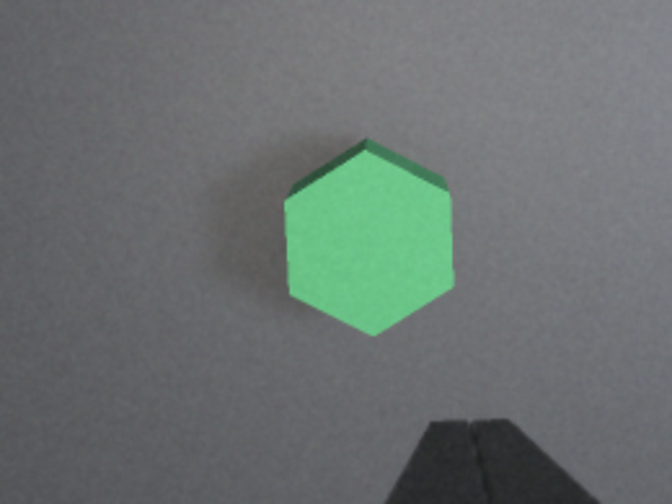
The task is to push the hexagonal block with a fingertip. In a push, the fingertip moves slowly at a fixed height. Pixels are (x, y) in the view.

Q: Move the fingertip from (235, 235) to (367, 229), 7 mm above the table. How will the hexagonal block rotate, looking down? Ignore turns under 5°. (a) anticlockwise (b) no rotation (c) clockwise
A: b
